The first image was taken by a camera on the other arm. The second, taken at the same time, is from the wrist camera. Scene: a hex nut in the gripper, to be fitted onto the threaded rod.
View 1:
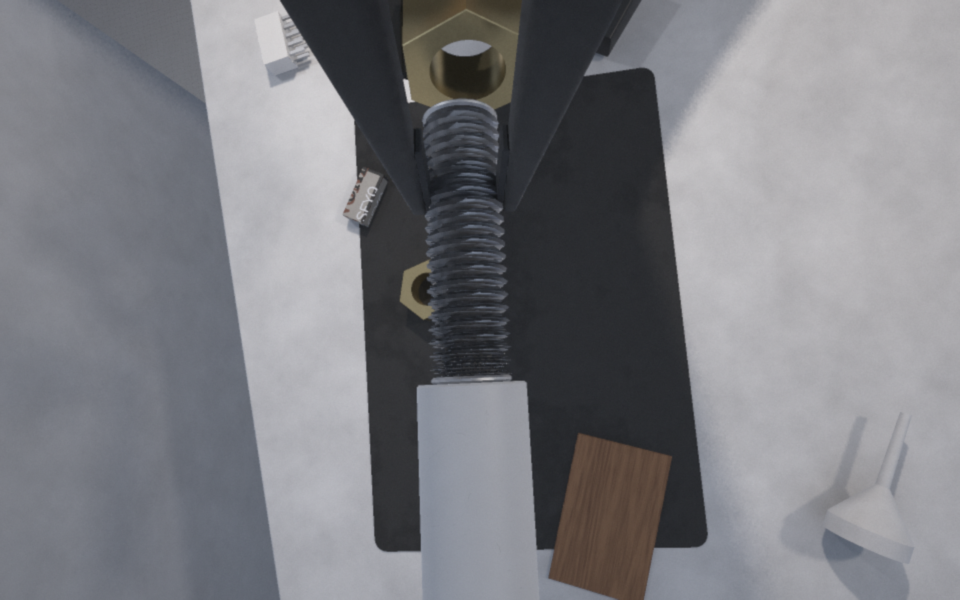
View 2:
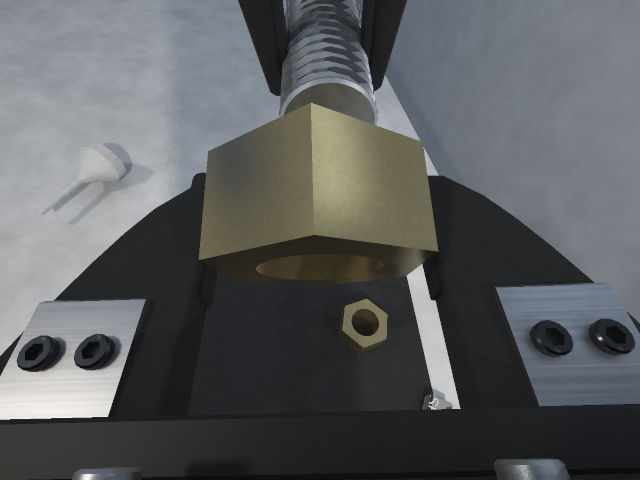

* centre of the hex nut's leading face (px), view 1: (467, 72)
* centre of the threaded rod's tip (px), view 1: (459, 117)
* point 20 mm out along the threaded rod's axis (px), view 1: (457, 58)
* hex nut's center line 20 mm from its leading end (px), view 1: (465, 27)
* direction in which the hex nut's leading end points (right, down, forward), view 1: [0.04, 0.92, -0.39]
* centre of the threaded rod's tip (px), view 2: (328, 125)
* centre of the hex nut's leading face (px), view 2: (317, 175)
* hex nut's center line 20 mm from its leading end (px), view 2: (319, 267)
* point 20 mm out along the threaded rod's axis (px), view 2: (332, 191)
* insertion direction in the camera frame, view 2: [-0.02, -0.86, 0.51]
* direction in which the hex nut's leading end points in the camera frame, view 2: [-0.03, -0.96, 0.29]
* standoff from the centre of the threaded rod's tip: 15.3 mm
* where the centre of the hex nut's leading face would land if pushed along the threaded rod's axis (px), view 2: (315, 126)
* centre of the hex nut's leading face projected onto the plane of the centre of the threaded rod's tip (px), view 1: (469, 117)
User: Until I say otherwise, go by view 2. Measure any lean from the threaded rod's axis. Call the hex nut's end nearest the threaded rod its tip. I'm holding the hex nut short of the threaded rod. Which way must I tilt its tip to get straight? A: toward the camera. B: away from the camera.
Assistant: B
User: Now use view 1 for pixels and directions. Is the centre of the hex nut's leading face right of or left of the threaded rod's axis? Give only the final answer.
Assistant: right
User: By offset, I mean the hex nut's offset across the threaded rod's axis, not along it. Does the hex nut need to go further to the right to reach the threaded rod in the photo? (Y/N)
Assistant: N
